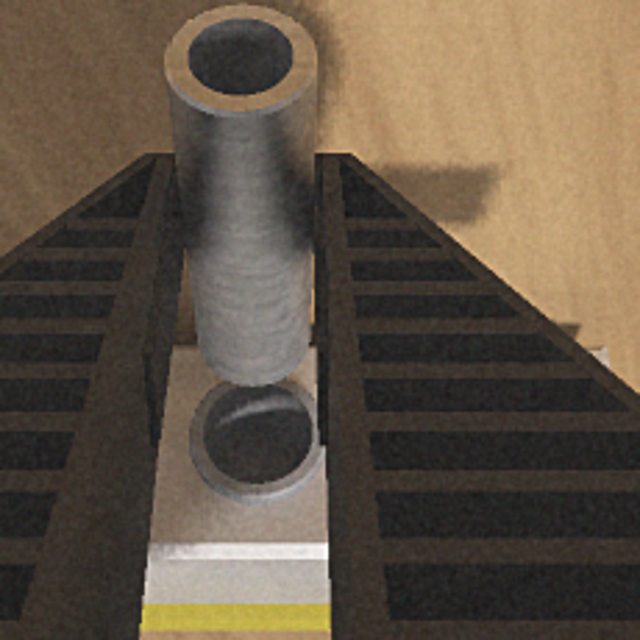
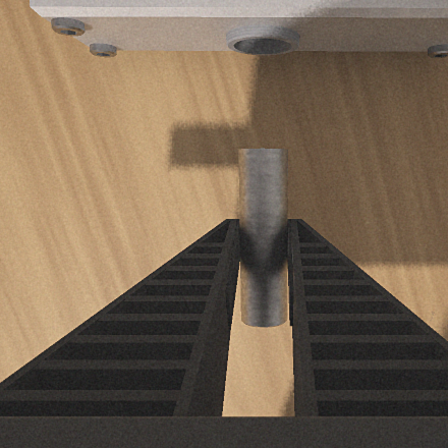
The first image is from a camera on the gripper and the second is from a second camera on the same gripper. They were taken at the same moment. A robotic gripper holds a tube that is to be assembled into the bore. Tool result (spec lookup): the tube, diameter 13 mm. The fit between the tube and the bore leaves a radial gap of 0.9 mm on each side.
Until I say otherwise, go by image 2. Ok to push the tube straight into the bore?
Yes. It's lined up and straight, so guide it straight in.
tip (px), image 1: [253, 336]
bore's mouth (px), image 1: [258, 432]
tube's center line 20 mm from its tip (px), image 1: [249, 237]
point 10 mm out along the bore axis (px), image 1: [256, 397]
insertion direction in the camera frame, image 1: [0.00, 0.58, 0.81]
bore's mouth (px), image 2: [263, 46]
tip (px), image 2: [263, 149]
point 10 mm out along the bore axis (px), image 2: [263, 87]
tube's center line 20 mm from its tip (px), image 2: [263, 224]
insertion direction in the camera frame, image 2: [0.00, -0.99, -0.17]
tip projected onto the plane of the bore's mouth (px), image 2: [263, 46]
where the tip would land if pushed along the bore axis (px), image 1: [257, 432]
